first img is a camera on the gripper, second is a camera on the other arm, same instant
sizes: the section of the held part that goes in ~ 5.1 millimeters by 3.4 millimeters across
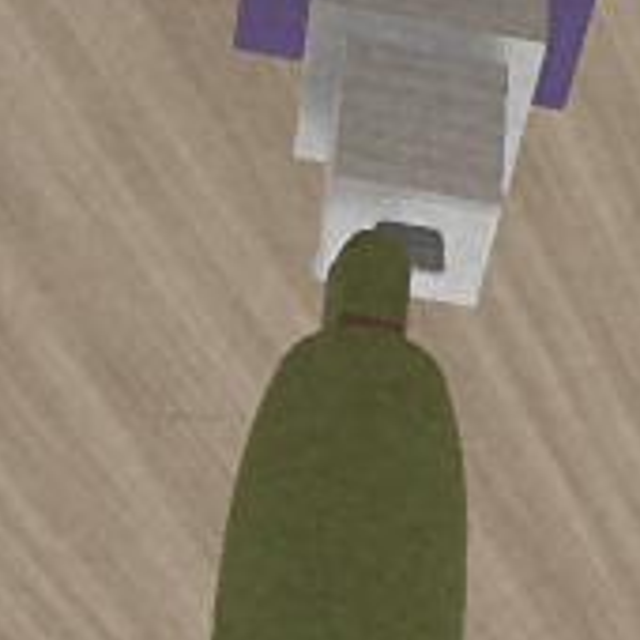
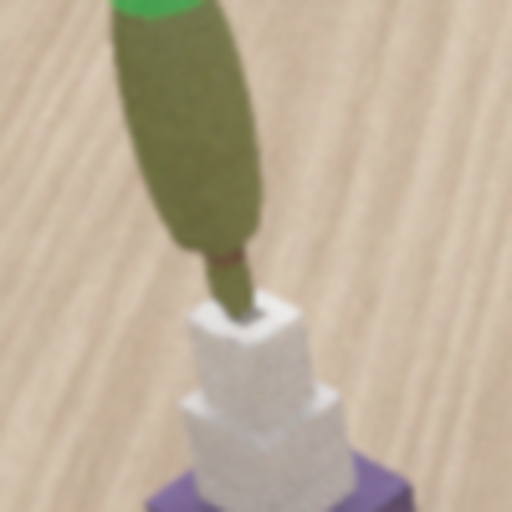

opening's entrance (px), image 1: (405, 247)
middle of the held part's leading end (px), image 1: (376, 246)
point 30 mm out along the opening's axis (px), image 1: (377, 639)
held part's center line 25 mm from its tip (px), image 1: (345, 563)
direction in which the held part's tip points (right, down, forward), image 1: [0.03, -0.83, 0.56]
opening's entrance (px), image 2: (243, 312)
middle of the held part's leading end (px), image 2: (234, 309)
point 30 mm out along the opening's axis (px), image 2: (200, 90)
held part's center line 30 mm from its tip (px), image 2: (183, 90)
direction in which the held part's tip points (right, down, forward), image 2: [0.02, 0.73, 0.68]
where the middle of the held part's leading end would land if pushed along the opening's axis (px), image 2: (239, 331)
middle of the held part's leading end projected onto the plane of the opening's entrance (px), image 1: (379, 208)

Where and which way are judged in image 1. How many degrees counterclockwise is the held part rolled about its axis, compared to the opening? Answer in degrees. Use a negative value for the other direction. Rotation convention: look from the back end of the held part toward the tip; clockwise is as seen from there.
-4

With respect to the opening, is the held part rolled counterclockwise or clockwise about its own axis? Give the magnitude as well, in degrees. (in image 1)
clockwise, 4°

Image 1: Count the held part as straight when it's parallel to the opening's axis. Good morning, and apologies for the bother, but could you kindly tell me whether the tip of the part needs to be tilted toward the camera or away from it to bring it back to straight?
Toward

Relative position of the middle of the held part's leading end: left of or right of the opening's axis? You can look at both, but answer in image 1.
left

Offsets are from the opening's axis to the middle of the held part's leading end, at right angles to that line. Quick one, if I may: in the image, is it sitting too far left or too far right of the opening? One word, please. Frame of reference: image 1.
left

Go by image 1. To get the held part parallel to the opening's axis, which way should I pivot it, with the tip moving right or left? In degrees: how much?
left, 1°

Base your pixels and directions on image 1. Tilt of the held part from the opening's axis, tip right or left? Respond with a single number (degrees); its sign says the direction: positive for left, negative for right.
-1

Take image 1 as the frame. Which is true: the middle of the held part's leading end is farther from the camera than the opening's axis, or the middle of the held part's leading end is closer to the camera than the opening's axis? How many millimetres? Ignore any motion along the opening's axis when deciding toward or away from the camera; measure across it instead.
closer, 3 mm

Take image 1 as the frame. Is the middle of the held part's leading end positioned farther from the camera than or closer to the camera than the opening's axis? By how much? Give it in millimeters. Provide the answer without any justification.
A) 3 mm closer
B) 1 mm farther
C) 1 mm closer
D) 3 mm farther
A

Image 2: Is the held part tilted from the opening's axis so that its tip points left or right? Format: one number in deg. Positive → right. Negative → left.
1

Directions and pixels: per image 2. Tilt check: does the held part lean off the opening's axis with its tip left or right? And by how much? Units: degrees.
right, 1°

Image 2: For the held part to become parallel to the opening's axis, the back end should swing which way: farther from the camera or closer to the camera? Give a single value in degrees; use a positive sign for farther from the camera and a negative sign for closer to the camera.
2
